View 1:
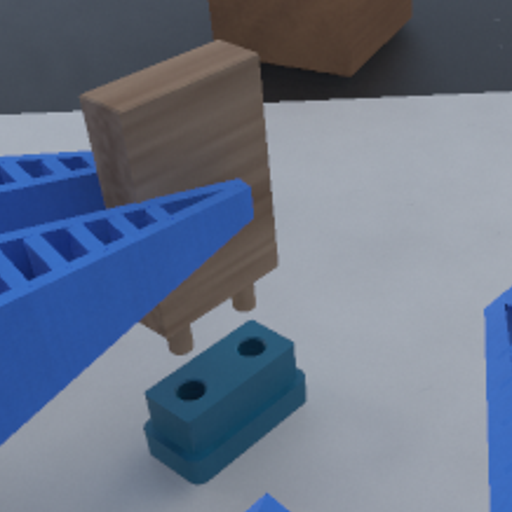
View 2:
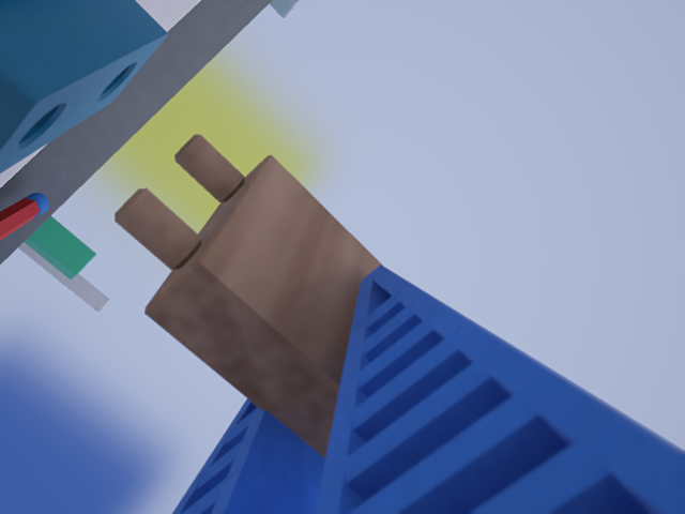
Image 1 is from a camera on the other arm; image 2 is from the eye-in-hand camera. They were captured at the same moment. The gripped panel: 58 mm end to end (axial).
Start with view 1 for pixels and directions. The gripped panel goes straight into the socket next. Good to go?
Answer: Yes. It's lined up and straight, so push it straight in.
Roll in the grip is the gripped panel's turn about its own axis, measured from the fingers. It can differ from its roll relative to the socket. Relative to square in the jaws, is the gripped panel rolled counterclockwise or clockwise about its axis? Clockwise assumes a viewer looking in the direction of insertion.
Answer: counterclockwise
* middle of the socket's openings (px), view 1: [221, 367]
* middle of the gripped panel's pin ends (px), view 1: [214, 327]
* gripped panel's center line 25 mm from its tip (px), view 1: [198, 231]
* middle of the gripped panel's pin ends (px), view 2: [158, 170]
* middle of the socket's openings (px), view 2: [83, 101]
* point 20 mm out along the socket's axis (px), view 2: [206, 214]
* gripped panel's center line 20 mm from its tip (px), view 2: [271, 273]
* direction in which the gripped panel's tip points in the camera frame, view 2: [-0.69, -0.67, -0.28]
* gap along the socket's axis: 11.9 mm
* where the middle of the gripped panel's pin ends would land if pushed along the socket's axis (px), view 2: [83, 101]
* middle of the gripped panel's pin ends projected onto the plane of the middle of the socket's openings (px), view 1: [220, 367]
